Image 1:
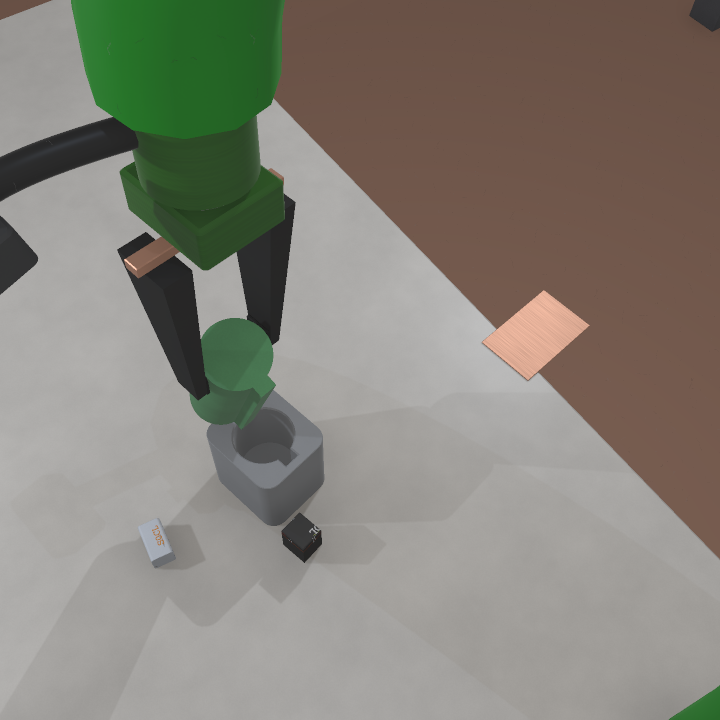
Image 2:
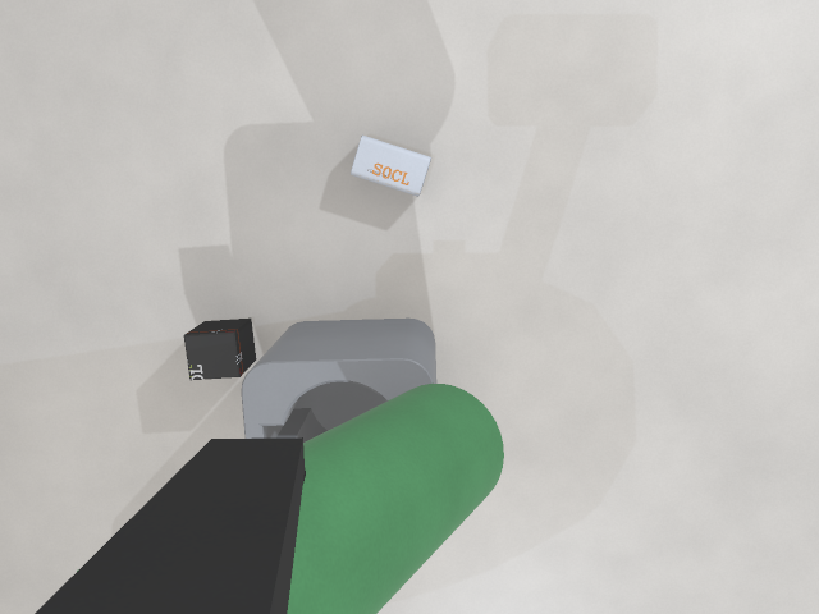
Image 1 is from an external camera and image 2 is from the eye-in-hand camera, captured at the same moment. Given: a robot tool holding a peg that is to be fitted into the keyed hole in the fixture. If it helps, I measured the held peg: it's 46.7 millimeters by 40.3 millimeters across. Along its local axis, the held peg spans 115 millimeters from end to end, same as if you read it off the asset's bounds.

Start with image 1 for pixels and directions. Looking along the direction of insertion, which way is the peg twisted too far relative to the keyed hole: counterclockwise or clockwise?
clockwise

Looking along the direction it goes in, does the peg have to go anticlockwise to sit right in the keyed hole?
Yes

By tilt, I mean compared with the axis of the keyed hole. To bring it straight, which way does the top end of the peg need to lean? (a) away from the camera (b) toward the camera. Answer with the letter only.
a

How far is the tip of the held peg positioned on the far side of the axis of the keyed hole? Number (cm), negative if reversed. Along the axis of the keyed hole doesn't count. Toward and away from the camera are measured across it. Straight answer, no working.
+2.59

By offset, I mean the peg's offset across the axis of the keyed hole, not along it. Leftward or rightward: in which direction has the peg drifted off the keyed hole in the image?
Leftward

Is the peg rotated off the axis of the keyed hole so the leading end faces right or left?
Left

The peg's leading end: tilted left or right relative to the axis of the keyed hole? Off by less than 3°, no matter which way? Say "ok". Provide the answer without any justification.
Left
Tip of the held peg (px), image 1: (220, 394)
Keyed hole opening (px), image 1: (263, 435)
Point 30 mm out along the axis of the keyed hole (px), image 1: (259, 413)
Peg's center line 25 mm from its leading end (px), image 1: (223, 387)
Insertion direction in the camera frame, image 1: [-0.02, 0.54, 0.84]
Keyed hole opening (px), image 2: (341, 440)
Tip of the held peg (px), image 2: (441, 447)
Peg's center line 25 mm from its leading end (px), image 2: (408, 471)
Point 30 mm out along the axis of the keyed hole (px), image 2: (328, 477)
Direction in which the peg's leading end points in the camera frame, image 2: [0.41, -0.10, 0.91]
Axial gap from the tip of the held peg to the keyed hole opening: 1.91 cm
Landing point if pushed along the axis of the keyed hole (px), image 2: (441, 425)
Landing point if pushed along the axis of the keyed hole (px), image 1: (223, 408)

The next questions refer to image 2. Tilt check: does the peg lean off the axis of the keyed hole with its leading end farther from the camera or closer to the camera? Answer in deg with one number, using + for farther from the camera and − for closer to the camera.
+0.6

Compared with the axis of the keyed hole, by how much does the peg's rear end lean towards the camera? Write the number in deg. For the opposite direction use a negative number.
+0.6

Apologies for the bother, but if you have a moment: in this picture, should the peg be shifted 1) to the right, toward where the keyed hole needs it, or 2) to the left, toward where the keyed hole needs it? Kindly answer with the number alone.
2

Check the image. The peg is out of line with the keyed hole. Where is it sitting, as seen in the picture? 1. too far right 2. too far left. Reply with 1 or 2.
1
